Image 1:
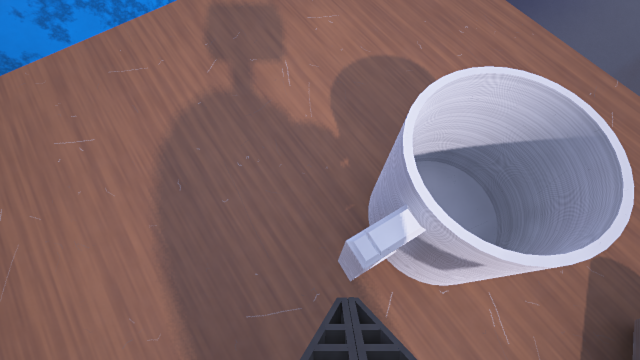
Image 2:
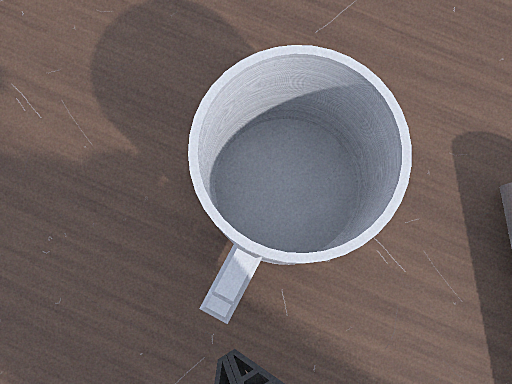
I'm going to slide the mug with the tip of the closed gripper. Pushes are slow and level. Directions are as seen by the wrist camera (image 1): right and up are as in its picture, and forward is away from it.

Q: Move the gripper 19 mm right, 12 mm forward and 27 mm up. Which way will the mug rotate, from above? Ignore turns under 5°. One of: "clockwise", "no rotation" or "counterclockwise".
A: clockwise

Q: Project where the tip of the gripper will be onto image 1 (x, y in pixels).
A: (392, 228)

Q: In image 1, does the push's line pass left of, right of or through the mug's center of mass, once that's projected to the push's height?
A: Left of it
